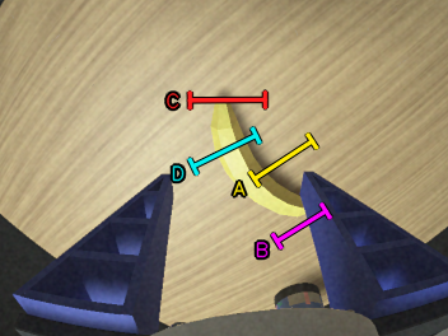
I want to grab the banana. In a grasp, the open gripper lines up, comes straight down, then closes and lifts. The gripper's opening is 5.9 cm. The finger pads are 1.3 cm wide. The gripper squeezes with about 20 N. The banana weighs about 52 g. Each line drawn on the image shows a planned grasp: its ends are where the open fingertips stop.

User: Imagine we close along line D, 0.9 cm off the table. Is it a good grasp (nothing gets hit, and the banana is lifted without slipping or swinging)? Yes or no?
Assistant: Yes
